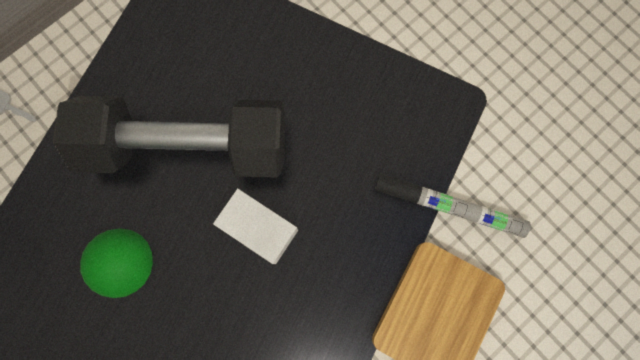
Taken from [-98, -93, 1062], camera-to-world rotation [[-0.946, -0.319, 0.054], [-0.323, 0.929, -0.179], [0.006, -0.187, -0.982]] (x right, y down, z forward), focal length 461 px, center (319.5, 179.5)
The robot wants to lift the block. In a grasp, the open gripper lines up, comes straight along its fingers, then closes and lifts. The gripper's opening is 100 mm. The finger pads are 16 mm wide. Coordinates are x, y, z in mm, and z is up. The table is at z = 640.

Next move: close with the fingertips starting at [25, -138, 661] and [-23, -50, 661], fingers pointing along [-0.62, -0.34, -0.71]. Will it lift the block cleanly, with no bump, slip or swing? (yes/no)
no
